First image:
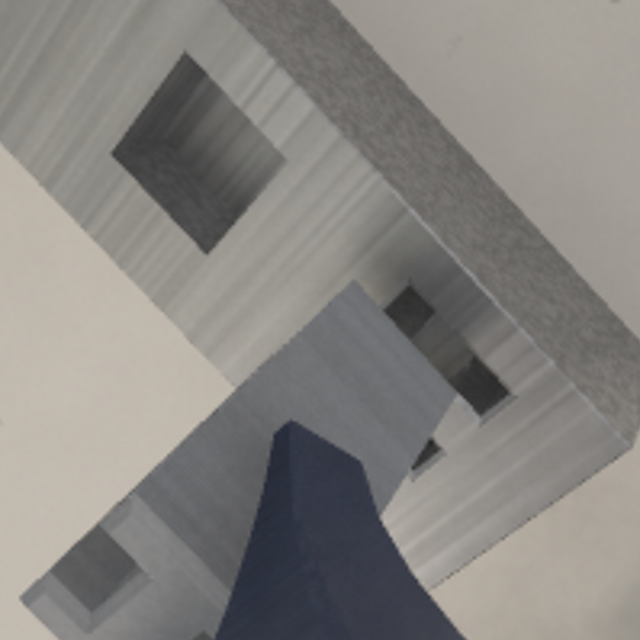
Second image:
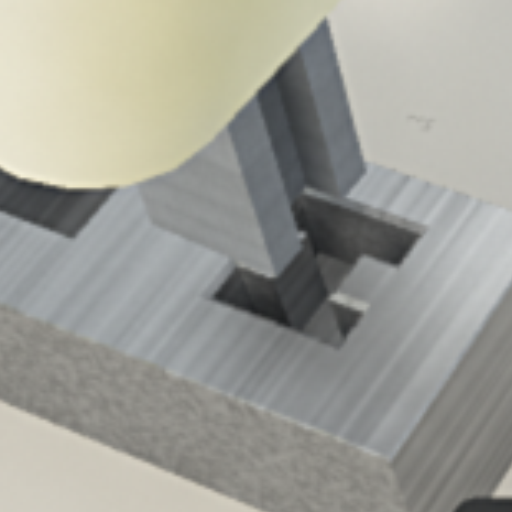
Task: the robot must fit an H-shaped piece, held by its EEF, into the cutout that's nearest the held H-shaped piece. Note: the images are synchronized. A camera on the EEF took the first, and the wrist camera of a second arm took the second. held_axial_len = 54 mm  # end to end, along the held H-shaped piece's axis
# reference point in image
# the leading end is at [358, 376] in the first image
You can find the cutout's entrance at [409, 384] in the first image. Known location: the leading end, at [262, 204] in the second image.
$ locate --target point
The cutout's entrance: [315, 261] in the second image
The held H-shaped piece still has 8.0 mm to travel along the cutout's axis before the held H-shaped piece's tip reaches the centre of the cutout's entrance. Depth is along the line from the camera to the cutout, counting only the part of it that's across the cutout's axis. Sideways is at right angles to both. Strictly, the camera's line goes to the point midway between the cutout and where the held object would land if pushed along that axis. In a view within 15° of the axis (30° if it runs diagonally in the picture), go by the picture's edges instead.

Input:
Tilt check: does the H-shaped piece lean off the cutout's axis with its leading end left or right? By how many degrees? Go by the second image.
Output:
Left, 2.2 deg
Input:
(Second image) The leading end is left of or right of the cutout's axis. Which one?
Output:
Left
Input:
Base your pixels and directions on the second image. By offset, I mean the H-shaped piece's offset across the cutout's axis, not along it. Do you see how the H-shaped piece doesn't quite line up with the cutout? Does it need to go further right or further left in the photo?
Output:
It needs to go further right.
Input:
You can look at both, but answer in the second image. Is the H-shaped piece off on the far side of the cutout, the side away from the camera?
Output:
Yes
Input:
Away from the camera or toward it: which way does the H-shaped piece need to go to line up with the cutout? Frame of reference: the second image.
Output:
toward
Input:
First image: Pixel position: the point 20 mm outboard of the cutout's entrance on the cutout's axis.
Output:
[352, 451]
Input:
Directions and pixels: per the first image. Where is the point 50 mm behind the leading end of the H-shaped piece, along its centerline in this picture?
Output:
[168, 603]
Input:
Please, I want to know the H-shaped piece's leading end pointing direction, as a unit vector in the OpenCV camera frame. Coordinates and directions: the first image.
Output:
[0.33, -0.46, 0.82]
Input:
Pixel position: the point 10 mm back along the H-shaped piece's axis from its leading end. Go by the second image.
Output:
[243, 146]
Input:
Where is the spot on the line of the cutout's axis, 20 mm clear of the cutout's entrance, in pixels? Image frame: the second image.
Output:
[274, 149]
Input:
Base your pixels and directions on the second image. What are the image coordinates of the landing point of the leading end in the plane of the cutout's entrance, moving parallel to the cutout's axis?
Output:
[278, 247]
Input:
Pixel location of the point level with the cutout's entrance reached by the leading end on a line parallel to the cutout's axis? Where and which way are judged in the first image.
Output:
[381, 353]
